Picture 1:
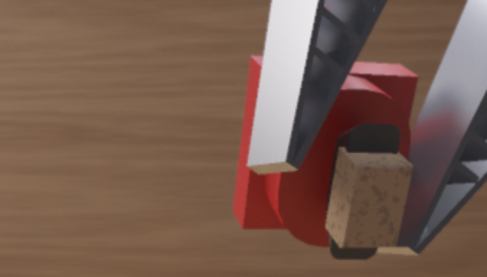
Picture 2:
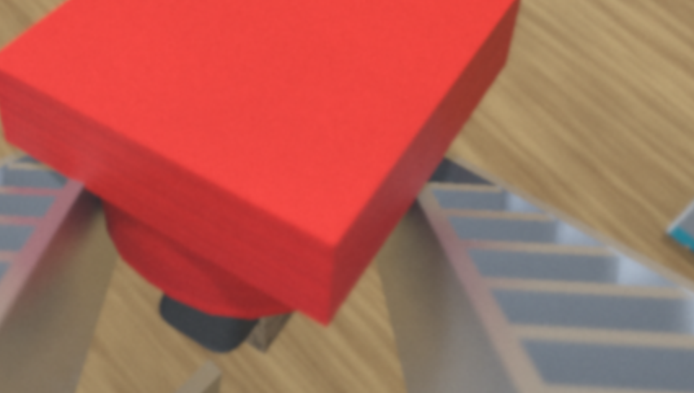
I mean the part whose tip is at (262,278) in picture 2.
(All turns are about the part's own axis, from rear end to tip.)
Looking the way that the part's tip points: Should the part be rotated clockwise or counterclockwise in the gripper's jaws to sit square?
Counterclockwise
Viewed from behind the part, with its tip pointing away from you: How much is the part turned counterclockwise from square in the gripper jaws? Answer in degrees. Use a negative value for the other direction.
-31.9
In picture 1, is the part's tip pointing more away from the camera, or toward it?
Toward
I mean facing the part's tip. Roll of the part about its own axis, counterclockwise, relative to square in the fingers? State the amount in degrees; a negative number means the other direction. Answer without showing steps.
31.9
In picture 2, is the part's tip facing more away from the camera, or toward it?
Away
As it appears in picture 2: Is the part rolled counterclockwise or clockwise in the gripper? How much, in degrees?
Clockwise, 31.9°
